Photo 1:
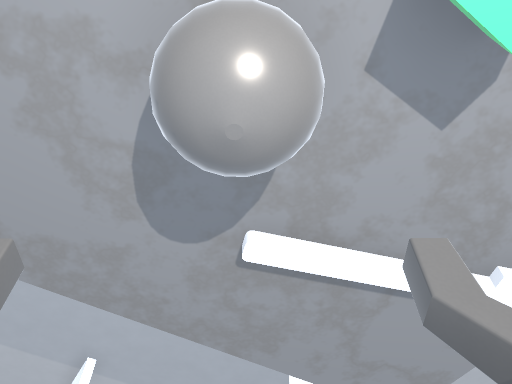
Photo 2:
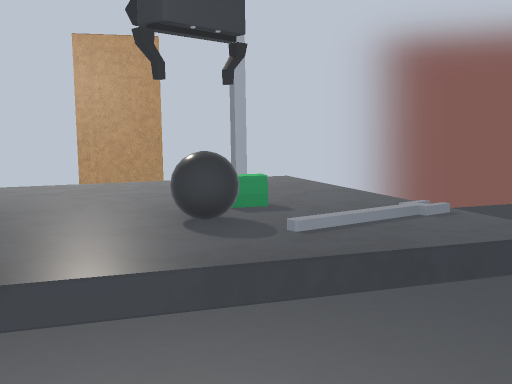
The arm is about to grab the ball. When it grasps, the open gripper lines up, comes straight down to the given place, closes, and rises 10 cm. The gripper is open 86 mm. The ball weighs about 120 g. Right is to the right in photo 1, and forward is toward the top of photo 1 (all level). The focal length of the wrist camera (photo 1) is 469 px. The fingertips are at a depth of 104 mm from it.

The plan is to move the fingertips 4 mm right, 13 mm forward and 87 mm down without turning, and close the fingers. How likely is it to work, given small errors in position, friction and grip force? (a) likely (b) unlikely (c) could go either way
b

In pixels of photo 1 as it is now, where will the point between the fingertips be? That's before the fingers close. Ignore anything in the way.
(239, 58)

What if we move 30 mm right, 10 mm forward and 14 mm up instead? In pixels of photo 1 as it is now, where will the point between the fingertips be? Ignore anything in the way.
(367, 269)

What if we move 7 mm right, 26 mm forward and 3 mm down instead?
(242, 143)

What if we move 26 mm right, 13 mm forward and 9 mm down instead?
(326, 181)

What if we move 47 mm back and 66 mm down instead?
(231, 225)

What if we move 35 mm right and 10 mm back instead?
(364, 286)

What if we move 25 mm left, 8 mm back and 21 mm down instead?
(126, 221)

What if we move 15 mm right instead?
(278, 254)
